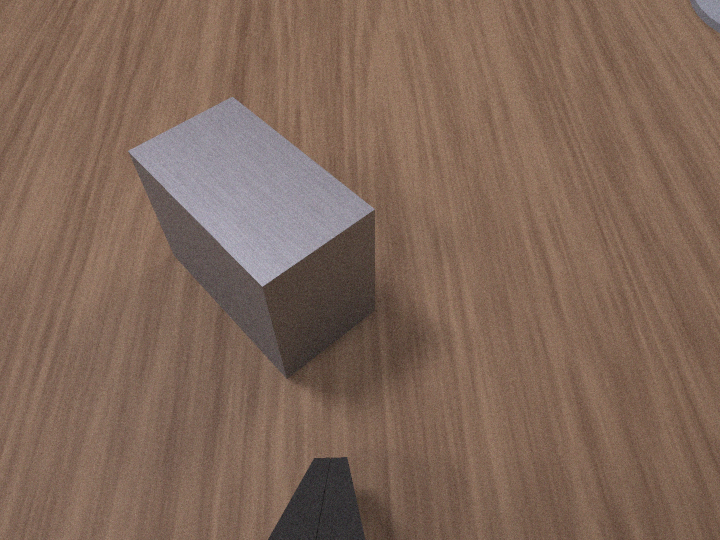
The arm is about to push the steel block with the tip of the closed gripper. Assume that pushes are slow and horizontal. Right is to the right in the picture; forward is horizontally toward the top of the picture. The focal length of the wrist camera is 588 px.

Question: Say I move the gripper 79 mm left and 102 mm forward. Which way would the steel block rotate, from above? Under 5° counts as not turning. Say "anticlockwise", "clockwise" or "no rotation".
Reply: no rotation
